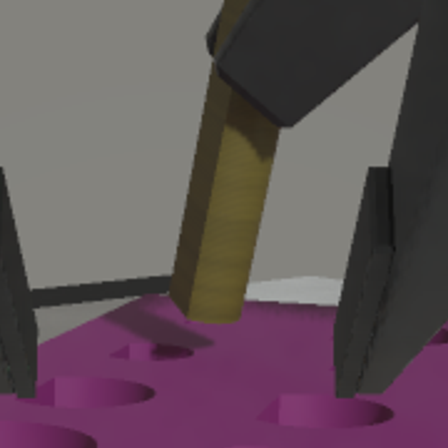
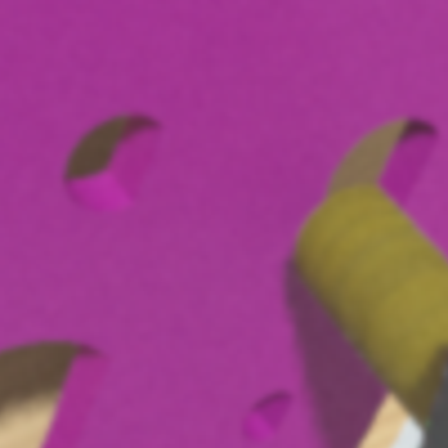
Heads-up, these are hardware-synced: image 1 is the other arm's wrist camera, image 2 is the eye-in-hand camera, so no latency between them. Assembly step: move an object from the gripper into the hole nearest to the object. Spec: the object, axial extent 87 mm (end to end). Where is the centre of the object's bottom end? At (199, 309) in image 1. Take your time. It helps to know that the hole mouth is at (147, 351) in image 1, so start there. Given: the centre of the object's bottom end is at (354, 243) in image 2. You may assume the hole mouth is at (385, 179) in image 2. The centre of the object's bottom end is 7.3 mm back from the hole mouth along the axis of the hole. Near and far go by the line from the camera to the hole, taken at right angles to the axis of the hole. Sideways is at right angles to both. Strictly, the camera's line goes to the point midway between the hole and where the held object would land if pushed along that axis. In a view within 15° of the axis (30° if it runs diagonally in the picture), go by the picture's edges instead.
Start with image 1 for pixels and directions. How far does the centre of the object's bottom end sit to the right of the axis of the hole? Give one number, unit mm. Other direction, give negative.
8.8
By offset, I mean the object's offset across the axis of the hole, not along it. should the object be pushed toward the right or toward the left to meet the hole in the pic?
toward the left
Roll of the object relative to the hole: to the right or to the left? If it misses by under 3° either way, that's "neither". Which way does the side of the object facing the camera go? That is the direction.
right
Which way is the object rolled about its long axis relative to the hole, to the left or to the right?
right
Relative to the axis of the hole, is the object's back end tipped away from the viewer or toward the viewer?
toward
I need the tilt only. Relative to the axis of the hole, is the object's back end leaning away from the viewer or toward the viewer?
toward
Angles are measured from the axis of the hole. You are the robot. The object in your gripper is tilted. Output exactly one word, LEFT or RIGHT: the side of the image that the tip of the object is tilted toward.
LEFT
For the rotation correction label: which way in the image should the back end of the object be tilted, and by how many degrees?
Left, 9°
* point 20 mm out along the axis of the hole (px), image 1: (149, 232)
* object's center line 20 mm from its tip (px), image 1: (222, 194)
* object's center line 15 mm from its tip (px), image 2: (416, 315)
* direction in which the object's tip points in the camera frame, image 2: [-0.49, -0.58, 0.65]
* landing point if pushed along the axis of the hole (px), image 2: (318, 204)
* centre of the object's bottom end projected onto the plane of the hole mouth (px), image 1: (198, 351)
